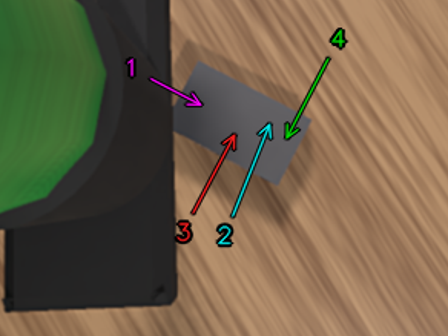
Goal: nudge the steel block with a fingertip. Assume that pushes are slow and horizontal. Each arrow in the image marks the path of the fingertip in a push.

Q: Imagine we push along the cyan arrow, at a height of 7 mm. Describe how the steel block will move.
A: It slides, and turns counterclockwise by about 45° (seen from above).

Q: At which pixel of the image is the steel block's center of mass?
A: (238, 124)

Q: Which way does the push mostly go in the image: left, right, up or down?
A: up

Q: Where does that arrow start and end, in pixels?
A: From (232, 216) to (269, 124)
